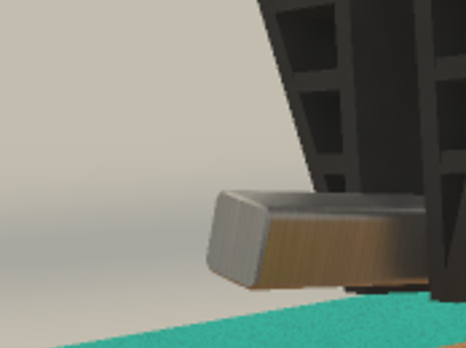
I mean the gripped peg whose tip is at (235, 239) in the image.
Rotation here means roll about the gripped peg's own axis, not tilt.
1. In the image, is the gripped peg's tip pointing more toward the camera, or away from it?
toward

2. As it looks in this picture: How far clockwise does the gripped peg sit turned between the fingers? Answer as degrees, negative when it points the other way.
+14

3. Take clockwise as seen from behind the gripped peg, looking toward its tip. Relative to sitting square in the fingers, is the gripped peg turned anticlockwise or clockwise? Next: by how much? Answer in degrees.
14° anticlockwise

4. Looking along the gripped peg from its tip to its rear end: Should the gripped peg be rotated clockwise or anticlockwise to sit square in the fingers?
anticlockwise
